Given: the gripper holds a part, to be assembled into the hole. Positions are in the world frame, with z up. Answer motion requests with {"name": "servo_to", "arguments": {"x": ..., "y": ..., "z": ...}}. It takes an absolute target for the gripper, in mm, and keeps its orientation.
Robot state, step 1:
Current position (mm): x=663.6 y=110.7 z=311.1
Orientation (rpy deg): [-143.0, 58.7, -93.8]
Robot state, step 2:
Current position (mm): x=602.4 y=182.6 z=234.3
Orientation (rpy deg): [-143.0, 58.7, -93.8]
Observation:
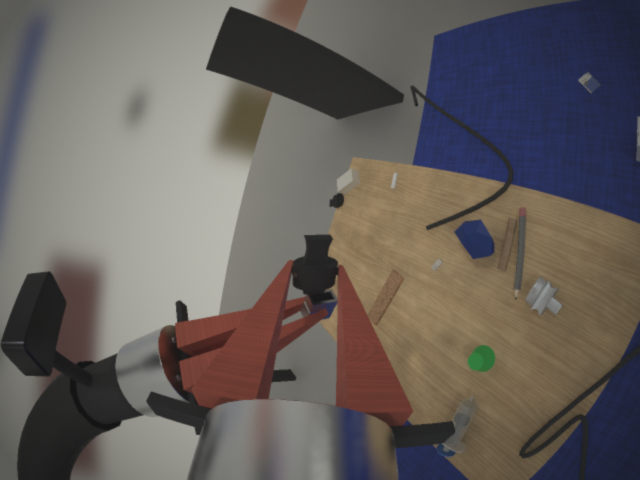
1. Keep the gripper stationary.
{"name": "servo_to", "arguments": {"x": 602.4, "y": 182.6, "z": 234.3}}
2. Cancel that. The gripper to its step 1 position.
{"name": "servo_to", "arguments": {"x": 663.6, "y": 110.7, "z": 311.1}}
